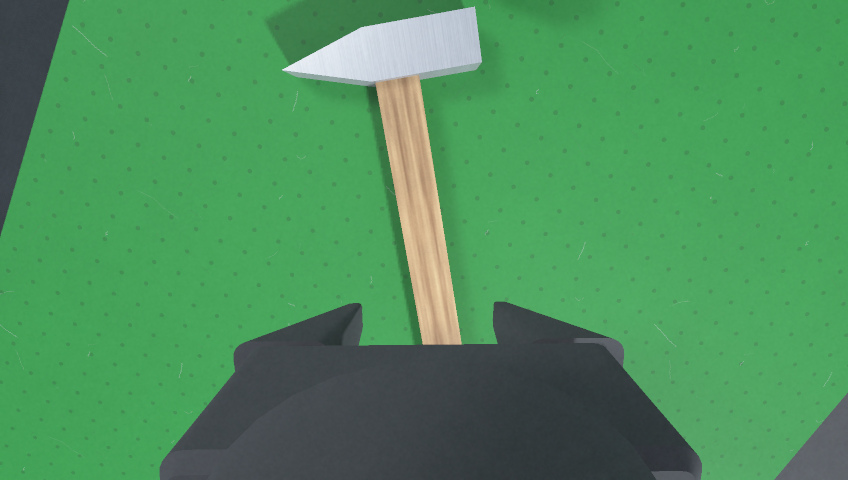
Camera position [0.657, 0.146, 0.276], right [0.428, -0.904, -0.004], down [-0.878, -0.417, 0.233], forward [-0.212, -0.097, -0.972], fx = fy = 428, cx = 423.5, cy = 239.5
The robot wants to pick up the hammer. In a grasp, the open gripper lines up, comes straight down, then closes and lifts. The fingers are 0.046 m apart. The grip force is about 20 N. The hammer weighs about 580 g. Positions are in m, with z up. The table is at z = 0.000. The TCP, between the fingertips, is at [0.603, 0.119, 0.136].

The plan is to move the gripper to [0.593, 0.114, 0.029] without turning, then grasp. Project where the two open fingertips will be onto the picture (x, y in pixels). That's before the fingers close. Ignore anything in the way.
[388, 261] and [465, 260]

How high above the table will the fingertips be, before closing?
0.029 m

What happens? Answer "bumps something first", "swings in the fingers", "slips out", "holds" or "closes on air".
closes on air

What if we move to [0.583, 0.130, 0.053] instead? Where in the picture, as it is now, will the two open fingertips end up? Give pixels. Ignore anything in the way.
[351, 276] and [435, 275]

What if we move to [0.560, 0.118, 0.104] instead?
[336, 369] and [439, 368]

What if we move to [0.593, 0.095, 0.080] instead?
[417, 306] and [511, 304]

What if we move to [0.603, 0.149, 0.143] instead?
[275, 288] and [415, 286]
